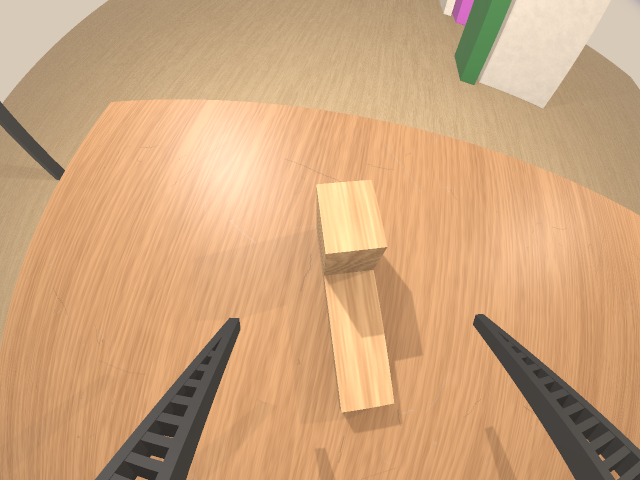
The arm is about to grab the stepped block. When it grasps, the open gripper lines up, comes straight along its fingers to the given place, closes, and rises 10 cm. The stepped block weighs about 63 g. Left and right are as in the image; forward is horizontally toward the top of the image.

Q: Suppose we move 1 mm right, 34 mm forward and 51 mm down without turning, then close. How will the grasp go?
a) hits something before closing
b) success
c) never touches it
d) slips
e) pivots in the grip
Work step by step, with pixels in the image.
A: Open fingertips: (266, 276) and (427, 277)
Their height above the table: 17 mm
Way in: clear.
The fingers overlap it by 2 mm from their tips.
Width at the pads: 30 mm
Once gripped, the pads press on it about 10° from head-on.
Weight: about 63 g
Center of mass: (350, 277)
The pads can hold that.
Answer: b
